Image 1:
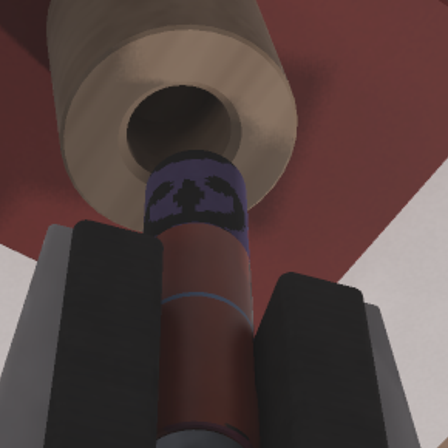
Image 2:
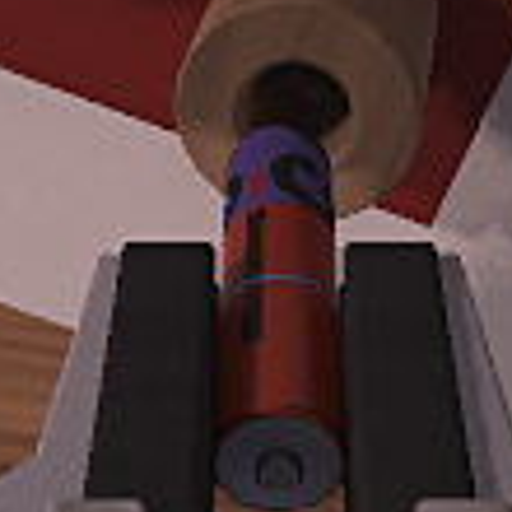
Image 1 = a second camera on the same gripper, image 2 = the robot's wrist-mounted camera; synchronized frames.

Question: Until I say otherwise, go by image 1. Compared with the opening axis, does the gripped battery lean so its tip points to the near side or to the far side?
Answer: Far side

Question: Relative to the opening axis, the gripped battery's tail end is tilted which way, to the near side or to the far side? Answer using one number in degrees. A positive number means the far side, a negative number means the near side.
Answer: -4

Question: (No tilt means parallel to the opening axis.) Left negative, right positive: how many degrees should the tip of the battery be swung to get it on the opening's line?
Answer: -7°
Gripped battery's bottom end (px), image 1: [195, 192]
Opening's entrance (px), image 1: [180, 137]
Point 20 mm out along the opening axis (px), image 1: [206, 240]
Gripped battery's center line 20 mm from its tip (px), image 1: [195, 302]
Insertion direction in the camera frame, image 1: [-0.14, -0.64, 0.75]
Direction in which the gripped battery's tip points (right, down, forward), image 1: [0.00, -0.61, 0.79]
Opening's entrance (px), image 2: [296, 118]
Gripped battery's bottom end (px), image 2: [279, 171]
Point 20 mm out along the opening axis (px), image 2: [267, 217]
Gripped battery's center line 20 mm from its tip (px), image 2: [279, 284]
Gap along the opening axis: 11.2 mm
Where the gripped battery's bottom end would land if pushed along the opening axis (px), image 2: [294, 118]
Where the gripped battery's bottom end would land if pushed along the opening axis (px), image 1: [181, 137]
